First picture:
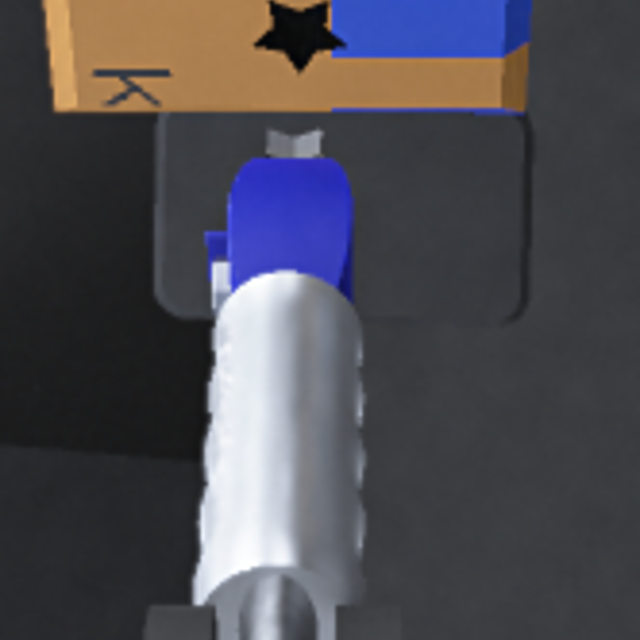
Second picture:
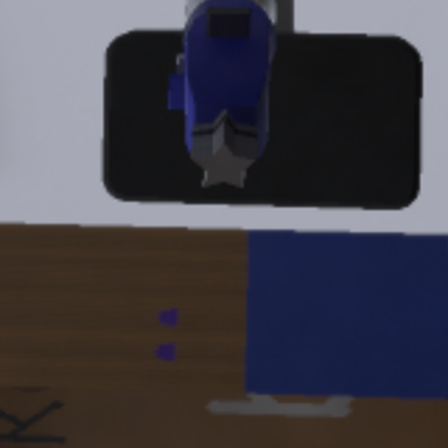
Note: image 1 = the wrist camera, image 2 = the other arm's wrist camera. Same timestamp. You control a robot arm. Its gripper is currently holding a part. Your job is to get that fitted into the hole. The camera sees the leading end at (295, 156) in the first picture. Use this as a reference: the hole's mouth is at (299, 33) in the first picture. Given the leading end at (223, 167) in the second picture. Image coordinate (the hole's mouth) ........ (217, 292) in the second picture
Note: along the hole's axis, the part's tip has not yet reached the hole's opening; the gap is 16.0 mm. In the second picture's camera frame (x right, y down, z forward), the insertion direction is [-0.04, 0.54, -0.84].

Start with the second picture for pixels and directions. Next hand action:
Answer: It's lined up and straight, so push it straight in.
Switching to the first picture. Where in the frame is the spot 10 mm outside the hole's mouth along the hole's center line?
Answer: (296, 107)
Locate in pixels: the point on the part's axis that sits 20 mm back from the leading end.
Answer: (288, 341)
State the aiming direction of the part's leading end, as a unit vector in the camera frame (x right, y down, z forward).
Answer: [0.02, -0.56, 0.83]
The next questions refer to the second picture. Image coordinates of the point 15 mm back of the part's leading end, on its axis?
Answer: (228, 70)
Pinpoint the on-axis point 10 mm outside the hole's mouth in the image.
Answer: (221, 211)
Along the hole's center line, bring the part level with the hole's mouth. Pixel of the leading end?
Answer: (217, 292)
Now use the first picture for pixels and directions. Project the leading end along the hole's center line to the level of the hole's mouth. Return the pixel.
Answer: (299, 33)
